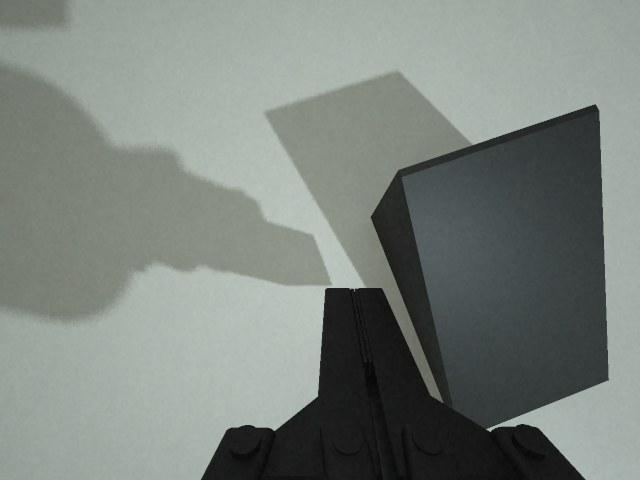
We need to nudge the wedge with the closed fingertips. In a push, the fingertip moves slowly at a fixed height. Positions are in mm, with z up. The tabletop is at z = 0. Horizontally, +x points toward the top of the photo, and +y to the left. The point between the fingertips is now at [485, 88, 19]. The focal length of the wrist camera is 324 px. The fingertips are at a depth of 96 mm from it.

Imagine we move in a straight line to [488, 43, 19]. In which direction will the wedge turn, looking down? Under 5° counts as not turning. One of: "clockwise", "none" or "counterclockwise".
counterclockwise

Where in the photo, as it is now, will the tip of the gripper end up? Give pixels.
[505, 295]

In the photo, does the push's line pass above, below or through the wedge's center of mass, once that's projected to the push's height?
Below it
